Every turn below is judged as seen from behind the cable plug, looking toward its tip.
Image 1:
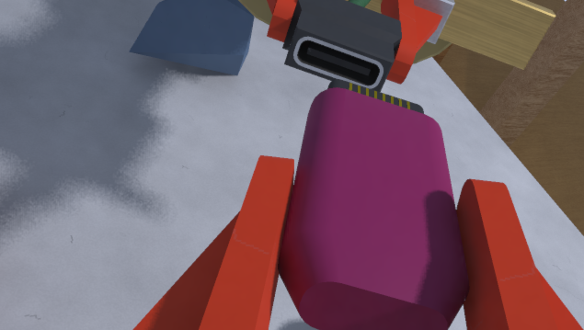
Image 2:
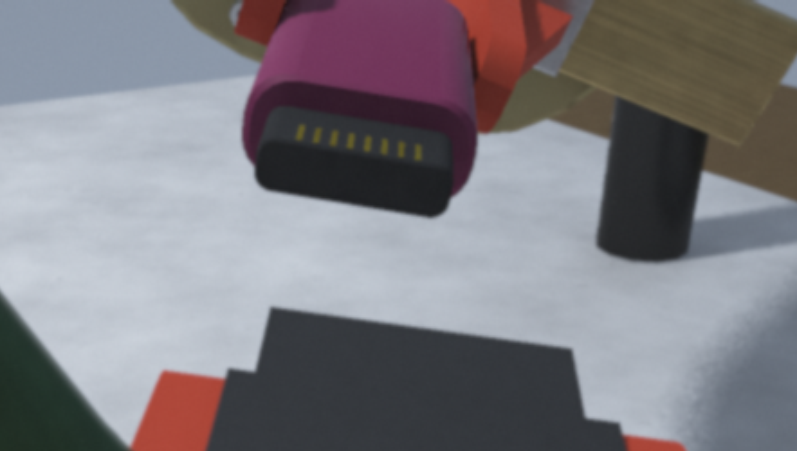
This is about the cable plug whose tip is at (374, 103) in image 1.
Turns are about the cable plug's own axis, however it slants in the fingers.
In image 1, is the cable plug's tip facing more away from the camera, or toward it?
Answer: Away

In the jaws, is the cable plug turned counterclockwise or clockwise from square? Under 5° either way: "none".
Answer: Clockwise
